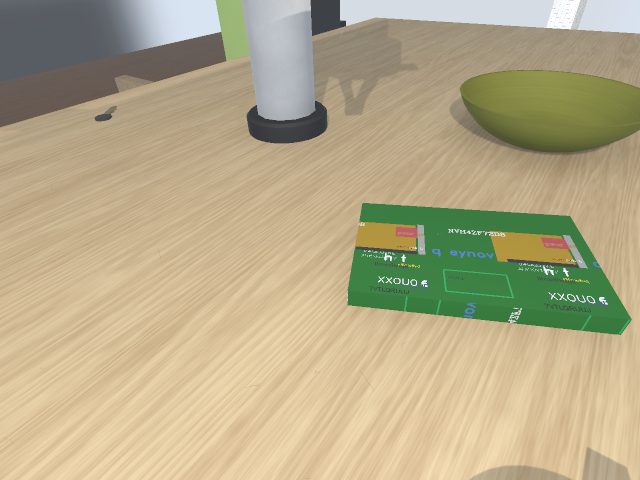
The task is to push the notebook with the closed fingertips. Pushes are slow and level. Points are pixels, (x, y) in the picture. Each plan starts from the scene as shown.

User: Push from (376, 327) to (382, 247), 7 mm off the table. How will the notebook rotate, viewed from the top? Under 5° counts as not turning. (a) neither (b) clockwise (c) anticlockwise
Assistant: b

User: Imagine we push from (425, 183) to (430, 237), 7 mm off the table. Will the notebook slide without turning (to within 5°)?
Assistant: No

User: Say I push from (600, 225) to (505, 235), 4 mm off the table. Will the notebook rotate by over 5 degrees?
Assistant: Yes.

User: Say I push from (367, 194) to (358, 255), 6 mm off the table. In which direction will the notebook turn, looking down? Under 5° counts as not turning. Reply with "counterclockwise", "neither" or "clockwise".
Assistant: counterclockwise

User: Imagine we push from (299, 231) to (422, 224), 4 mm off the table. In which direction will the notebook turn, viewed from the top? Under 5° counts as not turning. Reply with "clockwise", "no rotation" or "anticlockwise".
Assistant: clockwise

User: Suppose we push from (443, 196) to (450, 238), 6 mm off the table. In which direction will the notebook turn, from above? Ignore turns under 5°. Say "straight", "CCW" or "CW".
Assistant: CCW
